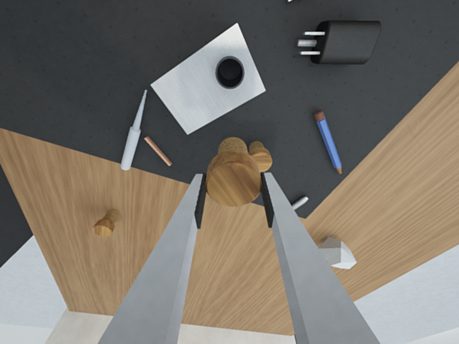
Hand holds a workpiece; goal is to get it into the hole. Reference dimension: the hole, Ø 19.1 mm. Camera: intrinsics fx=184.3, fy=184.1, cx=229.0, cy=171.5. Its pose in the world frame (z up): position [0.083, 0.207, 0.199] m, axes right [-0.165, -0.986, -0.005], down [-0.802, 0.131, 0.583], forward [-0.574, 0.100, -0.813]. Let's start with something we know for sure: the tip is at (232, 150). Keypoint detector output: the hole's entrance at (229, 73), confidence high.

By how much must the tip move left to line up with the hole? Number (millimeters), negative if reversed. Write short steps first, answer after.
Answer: Tip at (232, 150), hole at (229, 73)
Gap along the axis ≈ 55.1 mm
Pushed straight in, it lands at (232, 118)
Its miss has a component of 2.4 px right
Scale that way ≈ 1.26 px/mm
Offset = 2.4 / 1.26 = 1.9 mm
Final answer: 1.9
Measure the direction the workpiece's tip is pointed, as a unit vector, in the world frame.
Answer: [0.00, 0.00, -1.00]
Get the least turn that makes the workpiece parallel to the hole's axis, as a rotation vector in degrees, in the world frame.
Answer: [0, 0, 0]
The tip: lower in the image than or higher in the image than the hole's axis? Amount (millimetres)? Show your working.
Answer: Tip at (232, 150), hole at (229, 73)
Gap along the axis ≈ 55.1 mm
Pushed straight in, it lands at (232, 118)
Its miss has a component of 44.8 px down in the image
Scale that way ≈ 1.32 px/mm
Offset = 44.8 / 1.32 = 33.9 mm
Final answer: lower, 33.9 mm
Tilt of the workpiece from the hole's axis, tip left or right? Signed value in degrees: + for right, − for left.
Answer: 0
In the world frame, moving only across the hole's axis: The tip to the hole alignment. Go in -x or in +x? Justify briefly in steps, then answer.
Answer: Move right ≈ -1.9 mm, along [-0.16, -0.99, 0.00]
Move down in the image ≈ -34.0 mm, along [-0.99, 0.16, 0.00]
x: -1.9 × -0.16 + -34.0 × -0.99 = 34.0 mm
Final answer: +x
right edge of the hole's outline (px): (242, 73)
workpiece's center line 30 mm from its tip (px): (233, 180)
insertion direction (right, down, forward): [0.00, -0.58, 0.81]
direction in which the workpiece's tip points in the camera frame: [0.00, -0.58, 0.81]
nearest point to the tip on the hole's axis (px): (229, 89)
